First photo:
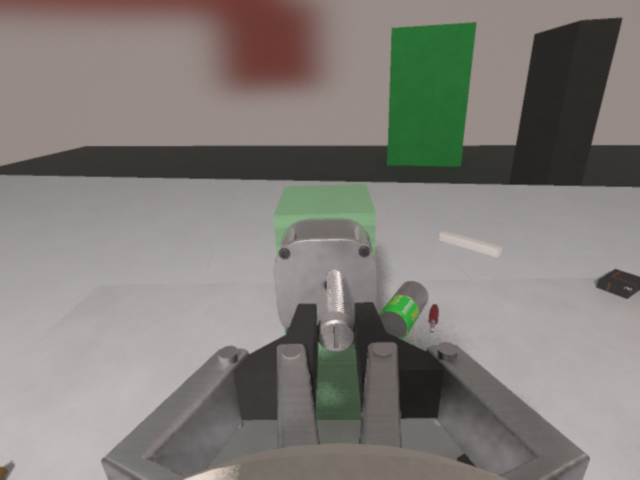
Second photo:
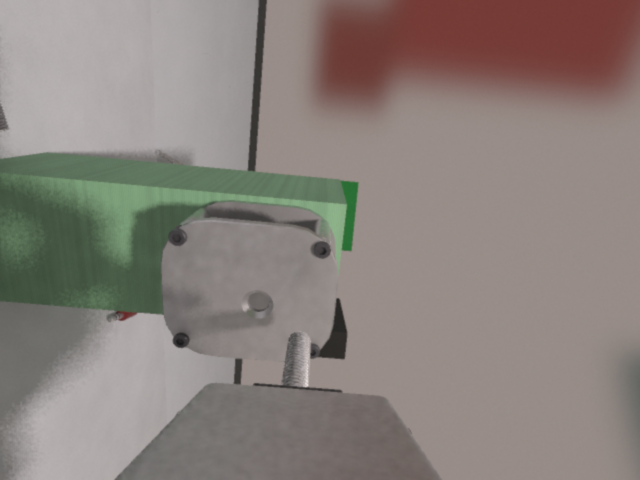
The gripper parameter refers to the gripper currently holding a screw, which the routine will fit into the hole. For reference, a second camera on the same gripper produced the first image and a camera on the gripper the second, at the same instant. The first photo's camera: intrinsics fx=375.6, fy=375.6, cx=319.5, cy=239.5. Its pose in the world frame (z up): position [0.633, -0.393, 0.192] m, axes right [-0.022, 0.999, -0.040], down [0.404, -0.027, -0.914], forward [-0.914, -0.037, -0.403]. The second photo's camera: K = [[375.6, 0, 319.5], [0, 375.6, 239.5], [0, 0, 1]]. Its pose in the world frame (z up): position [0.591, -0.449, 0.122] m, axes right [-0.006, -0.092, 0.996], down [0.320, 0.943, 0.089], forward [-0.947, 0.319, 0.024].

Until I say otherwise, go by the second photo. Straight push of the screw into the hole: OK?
No. Shift the screw 13.3 mm left. Then guide it straight in.
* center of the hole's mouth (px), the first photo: (331, 287)
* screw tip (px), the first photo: (334, 276)
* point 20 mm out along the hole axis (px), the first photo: (331, 315)
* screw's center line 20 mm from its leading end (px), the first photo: (335, 306)
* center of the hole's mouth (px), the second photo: (257, 304)
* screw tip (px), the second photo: (299, 340)
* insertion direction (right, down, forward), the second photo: [0.01, -0.32, 0.95]
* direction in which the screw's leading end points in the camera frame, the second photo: [0.01, -0.32, 0.95]
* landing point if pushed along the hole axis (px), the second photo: (302, 313)
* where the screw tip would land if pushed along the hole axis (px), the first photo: (334, 260)
